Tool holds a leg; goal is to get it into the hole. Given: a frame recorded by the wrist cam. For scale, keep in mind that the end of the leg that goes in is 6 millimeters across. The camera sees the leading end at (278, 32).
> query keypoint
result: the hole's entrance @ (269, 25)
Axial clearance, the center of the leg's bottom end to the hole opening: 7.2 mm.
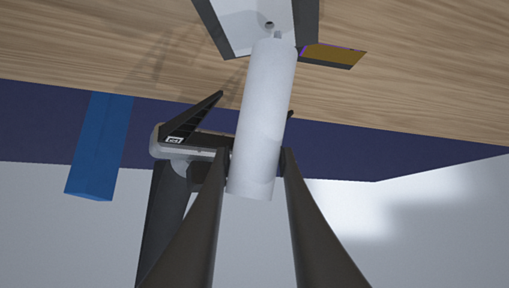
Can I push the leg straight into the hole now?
Not yet. Swing the leg's back end 11° right and 7° to the near side, pivoting on its leading end. Shift the leg 6 mm left. Then guide it straight in.
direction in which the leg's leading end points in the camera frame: [0.18, -0.96, 0.19]
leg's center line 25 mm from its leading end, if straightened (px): (279, 60)
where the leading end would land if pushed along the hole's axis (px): (278, 25)
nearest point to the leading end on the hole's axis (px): (269, 32)
